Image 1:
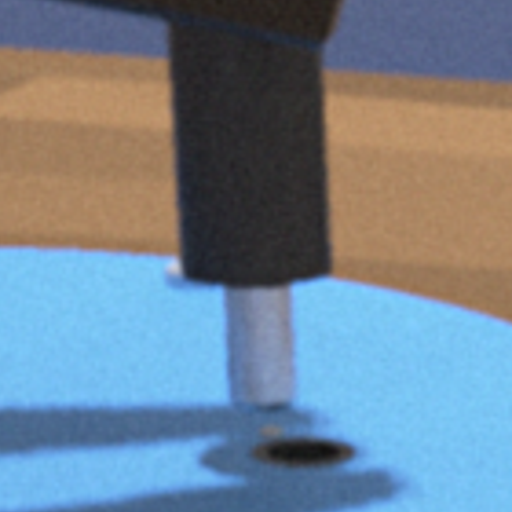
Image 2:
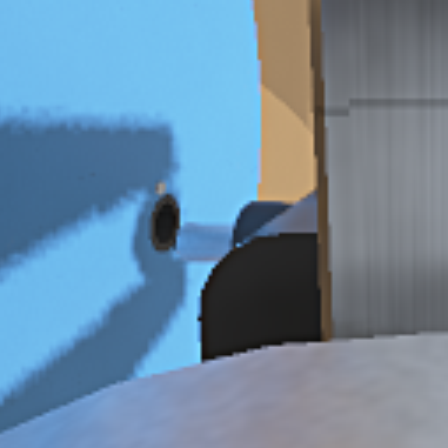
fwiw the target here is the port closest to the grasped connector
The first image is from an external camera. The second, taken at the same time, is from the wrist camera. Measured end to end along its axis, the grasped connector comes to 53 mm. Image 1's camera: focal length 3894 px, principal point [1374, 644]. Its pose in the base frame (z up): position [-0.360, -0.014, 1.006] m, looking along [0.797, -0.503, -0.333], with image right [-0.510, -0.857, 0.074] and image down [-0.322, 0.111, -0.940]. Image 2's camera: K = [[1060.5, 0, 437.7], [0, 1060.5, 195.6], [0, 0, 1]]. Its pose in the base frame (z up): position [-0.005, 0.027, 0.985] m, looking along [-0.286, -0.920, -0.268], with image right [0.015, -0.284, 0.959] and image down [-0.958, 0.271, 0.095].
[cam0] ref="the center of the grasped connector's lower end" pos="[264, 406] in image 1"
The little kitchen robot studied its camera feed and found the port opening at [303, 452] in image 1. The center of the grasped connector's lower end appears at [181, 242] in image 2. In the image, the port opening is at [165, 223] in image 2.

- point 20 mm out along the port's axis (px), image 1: [299, 216]
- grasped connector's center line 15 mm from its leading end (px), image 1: [254, 224]
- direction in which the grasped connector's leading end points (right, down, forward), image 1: [-0.03, 0.96, 0.27]
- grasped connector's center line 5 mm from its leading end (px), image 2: [213, 243]
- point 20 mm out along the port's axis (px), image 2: [292, 238]
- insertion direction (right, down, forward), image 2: [-0.96, -0.09, 0.27]
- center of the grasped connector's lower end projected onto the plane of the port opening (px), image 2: [153, 238]
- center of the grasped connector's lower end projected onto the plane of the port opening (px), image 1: [265, 460]
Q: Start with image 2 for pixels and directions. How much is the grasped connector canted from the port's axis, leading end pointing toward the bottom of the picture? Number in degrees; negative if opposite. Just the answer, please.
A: 4
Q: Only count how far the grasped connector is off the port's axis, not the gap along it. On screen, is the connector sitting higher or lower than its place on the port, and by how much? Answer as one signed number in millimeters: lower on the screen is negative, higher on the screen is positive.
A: -2 mm
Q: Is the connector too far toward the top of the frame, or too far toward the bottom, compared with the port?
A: Too far toward the bottom
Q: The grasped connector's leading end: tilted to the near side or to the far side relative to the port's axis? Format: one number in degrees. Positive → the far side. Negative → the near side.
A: 2
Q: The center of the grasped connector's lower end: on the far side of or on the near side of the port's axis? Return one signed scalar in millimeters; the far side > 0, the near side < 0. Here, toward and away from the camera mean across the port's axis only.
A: -3
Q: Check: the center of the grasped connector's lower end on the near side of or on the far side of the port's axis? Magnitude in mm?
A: 3 mm to the near side
